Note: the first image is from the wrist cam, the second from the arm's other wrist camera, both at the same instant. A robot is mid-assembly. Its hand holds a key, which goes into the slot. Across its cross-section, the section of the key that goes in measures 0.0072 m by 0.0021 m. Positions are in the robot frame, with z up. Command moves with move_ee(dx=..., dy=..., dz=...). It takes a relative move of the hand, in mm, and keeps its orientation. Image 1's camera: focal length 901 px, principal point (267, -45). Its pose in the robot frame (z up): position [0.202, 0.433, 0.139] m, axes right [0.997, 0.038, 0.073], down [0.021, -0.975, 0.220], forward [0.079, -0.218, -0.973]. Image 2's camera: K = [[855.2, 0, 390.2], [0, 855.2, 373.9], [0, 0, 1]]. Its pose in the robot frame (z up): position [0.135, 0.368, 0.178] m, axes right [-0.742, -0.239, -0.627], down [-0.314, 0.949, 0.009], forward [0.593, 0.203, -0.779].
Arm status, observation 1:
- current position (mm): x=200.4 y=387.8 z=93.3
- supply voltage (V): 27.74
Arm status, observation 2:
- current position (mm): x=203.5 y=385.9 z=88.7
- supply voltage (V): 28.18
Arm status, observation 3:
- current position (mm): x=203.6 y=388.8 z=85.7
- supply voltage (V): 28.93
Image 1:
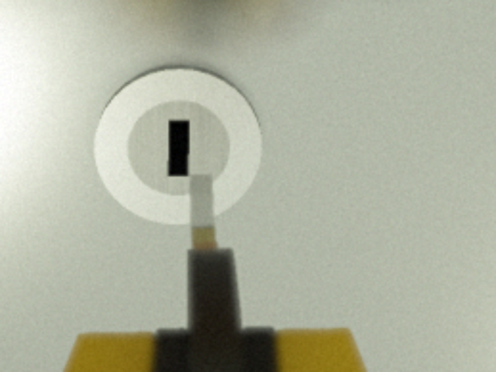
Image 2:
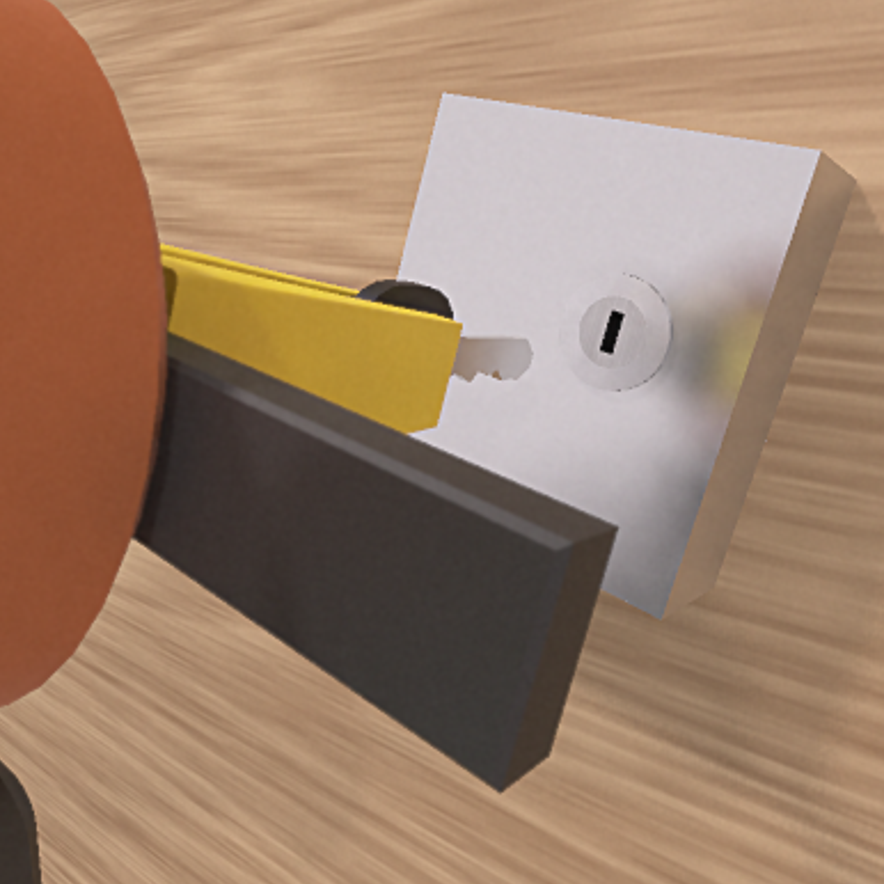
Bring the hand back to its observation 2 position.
move_ee(dx=-0.1, dy=-2.9, dz=3.0)
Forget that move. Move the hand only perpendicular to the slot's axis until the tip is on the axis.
move_ee(dx=-2.7, dy=-6.0, dz=0.0)
